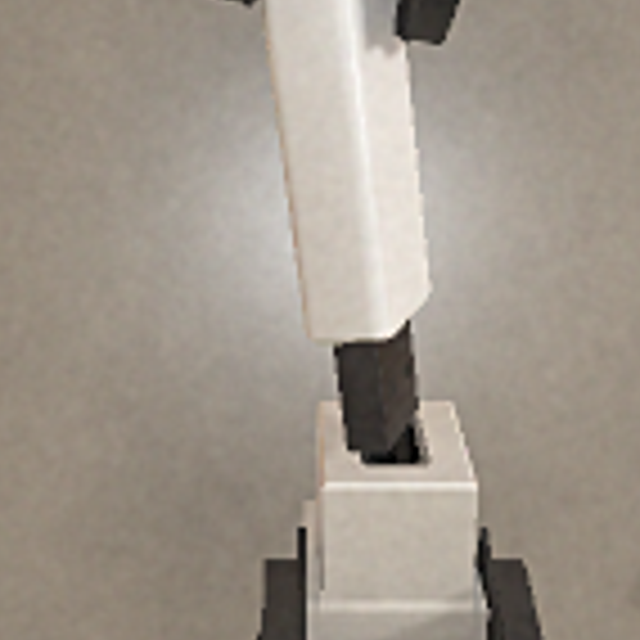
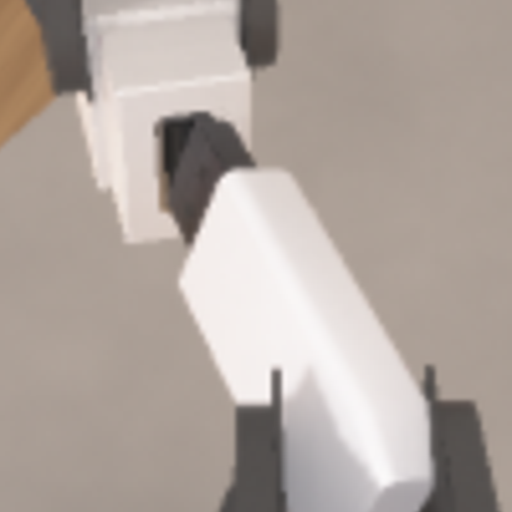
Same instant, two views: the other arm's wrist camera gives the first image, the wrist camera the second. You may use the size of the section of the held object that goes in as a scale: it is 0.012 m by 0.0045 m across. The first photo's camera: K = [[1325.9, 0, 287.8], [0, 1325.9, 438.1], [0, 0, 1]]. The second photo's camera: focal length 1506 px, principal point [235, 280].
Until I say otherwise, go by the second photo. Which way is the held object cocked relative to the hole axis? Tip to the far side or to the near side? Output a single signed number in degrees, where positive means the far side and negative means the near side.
-4
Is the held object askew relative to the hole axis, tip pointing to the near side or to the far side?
Near side
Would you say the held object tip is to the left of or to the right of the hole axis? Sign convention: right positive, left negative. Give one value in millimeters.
1.2
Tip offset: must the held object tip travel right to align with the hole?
No
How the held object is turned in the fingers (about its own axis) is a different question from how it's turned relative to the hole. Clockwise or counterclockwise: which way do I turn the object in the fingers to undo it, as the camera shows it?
counterclockwise
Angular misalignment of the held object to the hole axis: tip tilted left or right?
Left
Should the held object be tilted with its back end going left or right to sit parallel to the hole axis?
Left
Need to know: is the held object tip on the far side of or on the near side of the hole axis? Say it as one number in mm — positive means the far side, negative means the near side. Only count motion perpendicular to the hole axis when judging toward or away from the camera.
-1.3
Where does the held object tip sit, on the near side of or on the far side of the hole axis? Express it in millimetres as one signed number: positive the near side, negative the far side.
1.3
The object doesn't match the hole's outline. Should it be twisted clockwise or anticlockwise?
anticlockwise
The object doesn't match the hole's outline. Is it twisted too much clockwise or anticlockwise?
clockwise
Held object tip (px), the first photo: [384, 430]
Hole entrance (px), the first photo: [392, 439]
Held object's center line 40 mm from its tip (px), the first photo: [336, 27]
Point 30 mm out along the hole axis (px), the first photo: [401, 149]
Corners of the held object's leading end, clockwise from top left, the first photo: [379, 410], [420, 410], [389, 453], [346, 452]
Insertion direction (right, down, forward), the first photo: [0.00, 0.92, 0.39]
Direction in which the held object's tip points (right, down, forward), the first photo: [0.14, 0.93, 0.34]
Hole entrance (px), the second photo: [186, 163]
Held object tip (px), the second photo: [197, 160]
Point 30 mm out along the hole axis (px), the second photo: [244, 346]
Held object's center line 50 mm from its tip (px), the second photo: [377, 498]
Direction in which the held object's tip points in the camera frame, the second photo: [-0.35, -0.67, 0.65]
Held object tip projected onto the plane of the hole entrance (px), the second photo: [194, 152]
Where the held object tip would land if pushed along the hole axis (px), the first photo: [383, 444]
